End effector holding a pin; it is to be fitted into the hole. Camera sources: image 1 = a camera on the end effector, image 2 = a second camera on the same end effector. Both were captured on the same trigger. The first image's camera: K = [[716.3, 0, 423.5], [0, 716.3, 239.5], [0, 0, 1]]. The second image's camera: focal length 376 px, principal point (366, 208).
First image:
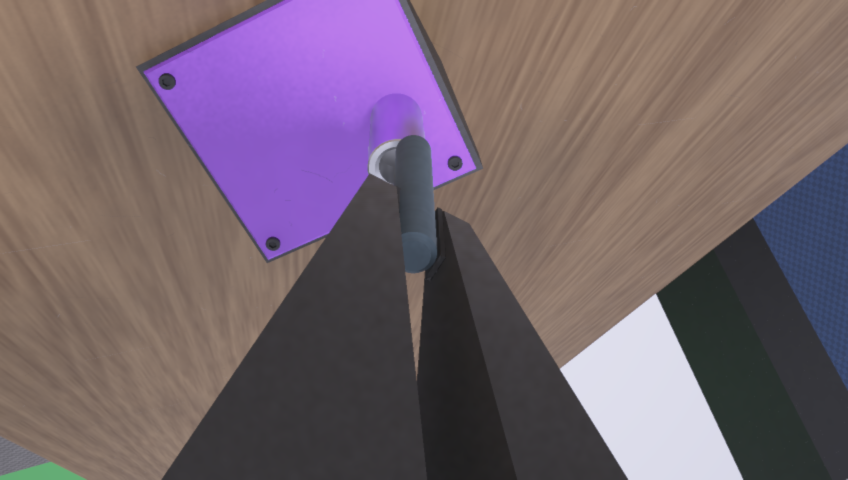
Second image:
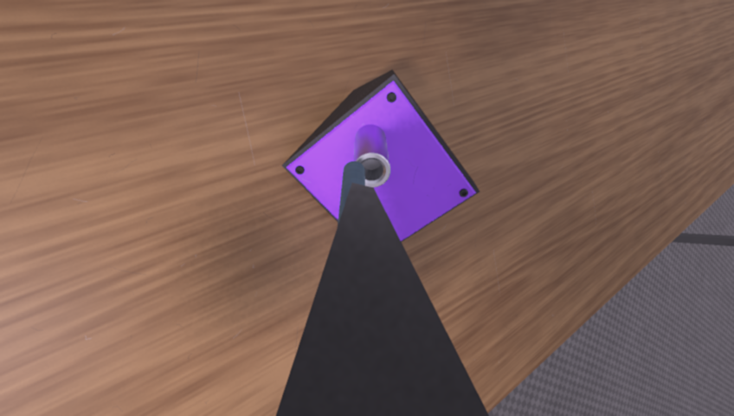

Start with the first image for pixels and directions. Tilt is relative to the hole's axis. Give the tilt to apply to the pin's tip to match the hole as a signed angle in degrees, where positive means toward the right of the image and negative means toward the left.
-2°
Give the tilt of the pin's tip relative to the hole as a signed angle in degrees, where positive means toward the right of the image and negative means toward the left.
+2°
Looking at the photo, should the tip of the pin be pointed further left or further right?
It should be pointed further left.
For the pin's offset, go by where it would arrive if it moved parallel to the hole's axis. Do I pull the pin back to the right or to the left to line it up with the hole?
left
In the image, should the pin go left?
Yes
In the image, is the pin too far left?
No
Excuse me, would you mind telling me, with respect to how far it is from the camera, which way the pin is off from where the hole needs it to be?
Too near the camera
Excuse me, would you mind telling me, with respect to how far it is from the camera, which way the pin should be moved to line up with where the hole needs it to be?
Farther from the camera
